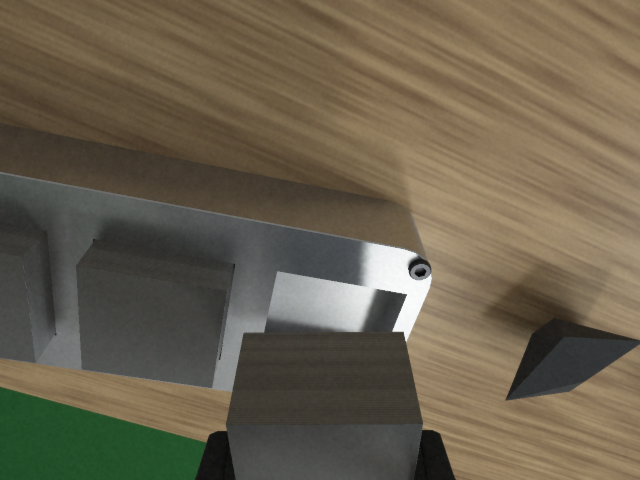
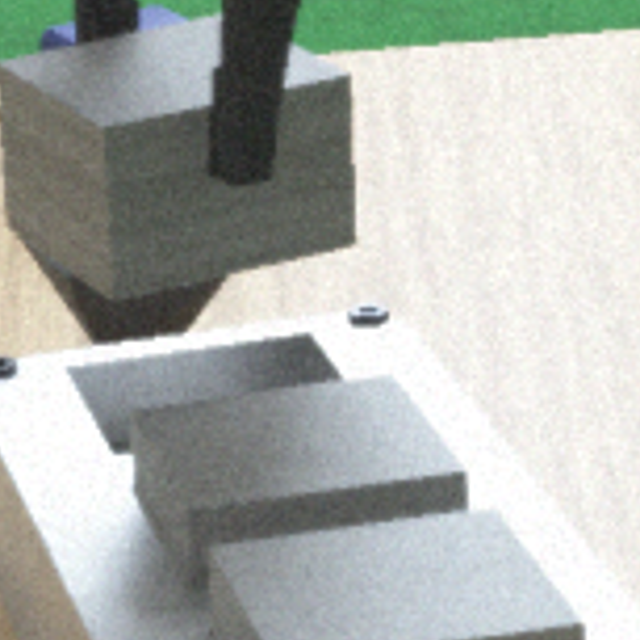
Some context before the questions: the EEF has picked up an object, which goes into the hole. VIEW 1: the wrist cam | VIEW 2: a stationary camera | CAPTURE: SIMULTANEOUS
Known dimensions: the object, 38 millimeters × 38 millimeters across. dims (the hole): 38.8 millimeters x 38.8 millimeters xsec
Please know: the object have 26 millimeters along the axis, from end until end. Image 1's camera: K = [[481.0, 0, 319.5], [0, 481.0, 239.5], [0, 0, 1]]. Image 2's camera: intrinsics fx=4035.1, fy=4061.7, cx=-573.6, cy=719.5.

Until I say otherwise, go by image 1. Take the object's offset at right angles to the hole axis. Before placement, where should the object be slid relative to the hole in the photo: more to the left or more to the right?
It should be slid more to the right.

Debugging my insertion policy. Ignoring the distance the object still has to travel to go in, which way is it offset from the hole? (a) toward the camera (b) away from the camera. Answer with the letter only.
a

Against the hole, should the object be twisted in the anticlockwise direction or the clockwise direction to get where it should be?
clockwise

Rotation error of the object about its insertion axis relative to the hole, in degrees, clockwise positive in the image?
-13
